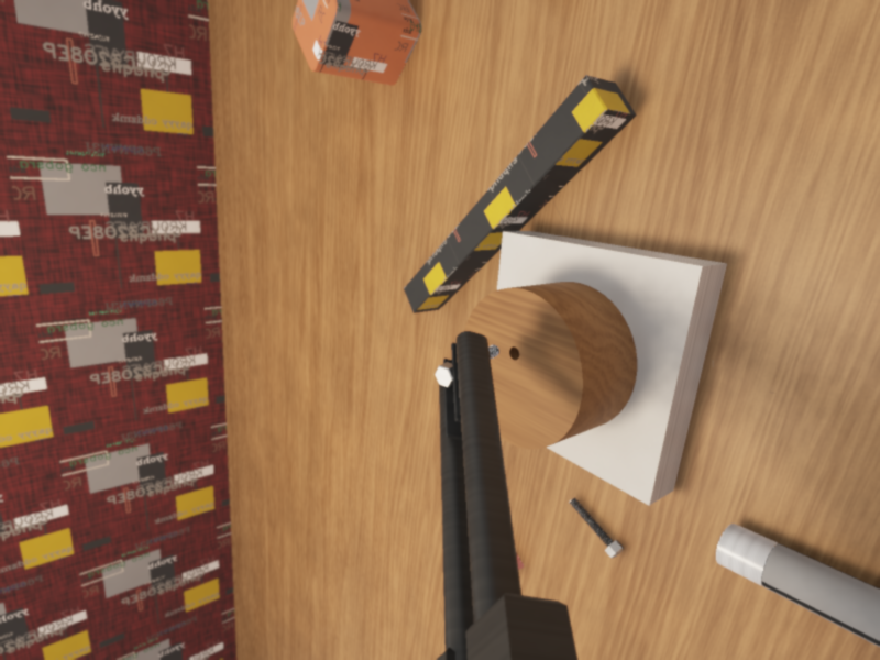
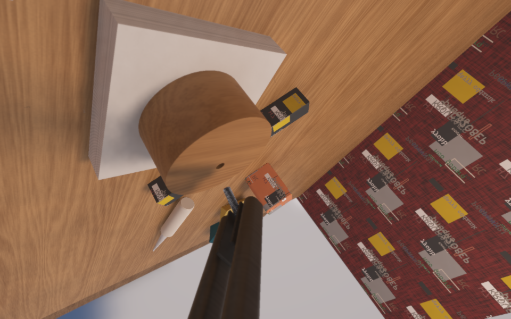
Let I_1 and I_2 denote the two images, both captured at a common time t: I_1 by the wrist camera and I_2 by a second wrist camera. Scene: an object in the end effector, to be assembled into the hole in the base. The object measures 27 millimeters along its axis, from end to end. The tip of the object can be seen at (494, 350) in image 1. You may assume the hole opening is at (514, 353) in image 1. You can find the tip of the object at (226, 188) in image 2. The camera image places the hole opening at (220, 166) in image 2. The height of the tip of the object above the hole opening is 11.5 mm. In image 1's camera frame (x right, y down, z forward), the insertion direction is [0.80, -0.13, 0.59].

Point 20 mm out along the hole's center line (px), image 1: (472, 362)
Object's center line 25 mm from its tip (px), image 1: (448, 374)
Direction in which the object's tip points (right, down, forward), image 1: [0.66, -0.27, 0.70]
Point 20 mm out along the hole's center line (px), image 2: (240, 198)
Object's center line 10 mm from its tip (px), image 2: (234, 205)
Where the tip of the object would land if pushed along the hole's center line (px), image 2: (215, 170)
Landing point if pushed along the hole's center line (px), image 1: (518, 345)

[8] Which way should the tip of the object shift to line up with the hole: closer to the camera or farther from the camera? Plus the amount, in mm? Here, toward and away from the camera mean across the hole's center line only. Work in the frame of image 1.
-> Farther, 3 mm

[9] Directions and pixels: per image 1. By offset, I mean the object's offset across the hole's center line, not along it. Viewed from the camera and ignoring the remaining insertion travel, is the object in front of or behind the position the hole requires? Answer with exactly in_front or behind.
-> in_front

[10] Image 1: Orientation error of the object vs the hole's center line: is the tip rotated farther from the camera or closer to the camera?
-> Farther

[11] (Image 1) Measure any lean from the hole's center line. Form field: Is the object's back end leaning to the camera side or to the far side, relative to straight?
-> The back end leans 8° to the camera side.

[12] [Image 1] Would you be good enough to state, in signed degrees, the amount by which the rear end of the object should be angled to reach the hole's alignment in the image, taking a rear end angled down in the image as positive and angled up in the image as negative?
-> -10°

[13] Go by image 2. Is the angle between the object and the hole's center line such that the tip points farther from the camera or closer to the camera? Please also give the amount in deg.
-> Farther, 12°

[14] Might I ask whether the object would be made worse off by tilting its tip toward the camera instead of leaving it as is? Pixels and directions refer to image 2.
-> No
